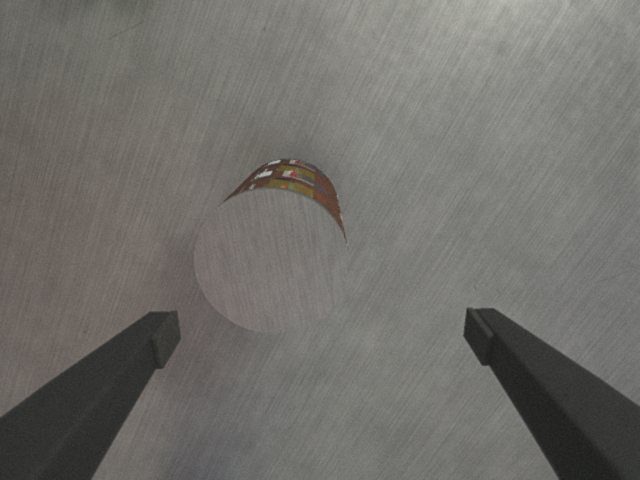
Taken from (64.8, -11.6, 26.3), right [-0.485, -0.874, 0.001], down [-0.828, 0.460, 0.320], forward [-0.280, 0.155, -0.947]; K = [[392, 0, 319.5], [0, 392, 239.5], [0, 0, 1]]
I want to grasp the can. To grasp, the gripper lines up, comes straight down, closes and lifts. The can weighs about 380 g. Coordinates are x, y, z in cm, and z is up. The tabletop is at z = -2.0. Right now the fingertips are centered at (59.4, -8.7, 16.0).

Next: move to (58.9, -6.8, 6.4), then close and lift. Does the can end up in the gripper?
No.
